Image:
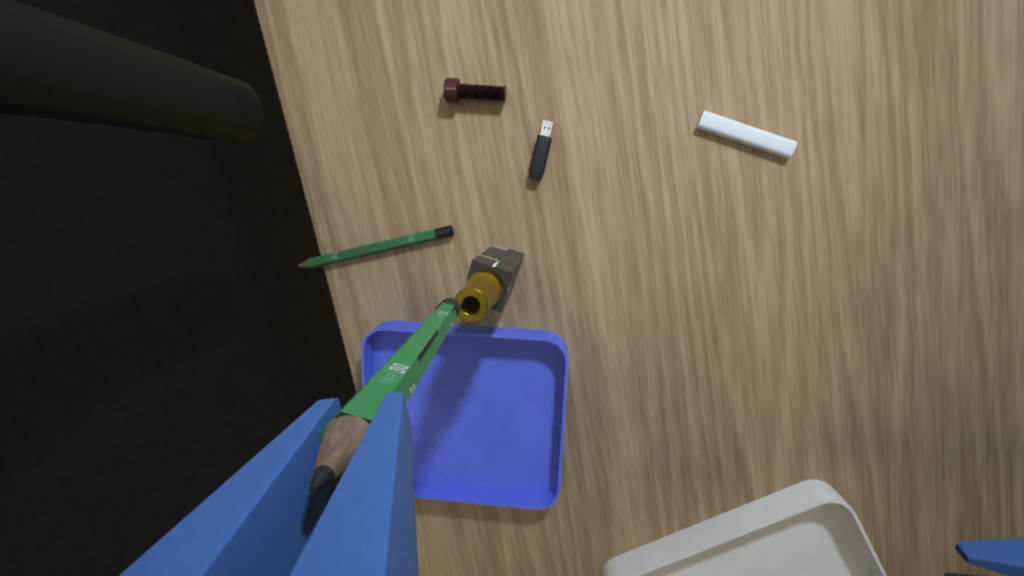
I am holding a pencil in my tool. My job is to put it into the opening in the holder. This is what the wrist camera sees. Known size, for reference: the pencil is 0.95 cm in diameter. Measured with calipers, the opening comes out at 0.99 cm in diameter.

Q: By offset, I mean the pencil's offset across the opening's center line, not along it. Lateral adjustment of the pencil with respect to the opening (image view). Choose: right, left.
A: Right

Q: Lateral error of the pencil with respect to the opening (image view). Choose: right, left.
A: Left

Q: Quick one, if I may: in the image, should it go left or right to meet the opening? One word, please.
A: right

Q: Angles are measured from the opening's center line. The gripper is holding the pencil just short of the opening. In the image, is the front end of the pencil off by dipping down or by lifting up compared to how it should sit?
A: down

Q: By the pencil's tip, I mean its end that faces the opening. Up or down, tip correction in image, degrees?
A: Up 5°

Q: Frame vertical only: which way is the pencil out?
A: Toward the top

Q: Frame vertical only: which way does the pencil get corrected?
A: Toward the bottom

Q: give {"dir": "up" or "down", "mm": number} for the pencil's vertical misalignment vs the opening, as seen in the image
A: {"dir": "up", "mm": 7.3}

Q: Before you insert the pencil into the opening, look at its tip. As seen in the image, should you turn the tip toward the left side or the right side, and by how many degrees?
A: The right side, 7 degrees

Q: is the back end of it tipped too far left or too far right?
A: right
